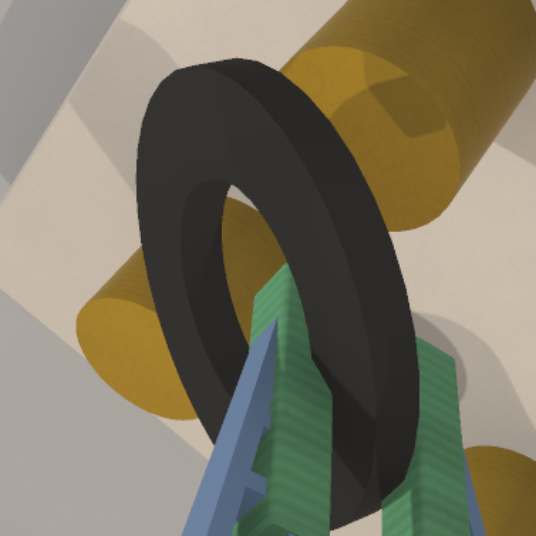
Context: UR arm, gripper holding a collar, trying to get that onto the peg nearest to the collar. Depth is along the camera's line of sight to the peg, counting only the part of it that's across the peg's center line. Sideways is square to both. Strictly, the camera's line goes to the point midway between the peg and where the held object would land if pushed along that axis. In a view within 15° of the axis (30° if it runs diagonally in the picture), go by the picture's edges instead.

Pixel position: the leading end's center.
(284, 295)
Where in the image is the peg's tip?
(361, 143)
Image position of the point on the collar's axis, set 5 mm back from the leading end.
(243, 308)
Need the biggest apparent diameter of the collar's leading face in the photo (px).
476 px
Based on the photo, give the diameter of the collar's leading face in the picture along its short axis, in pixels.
207 px
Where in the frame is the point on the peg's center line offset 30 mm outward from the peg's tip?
(234, 297)
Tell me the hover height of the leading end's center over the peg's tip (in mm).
24.1 mm
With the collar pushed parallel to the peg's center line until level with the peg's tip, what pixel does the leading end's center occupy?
(379, 174)
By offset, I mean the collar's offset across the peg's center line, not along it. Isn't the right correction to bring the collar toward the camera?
Yes
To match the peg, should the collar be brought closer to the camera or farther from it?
Closer
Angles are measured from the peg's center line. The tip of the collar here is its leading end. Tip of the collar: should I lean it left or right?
Left.
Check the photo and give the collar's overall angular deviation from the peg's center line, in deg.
32°
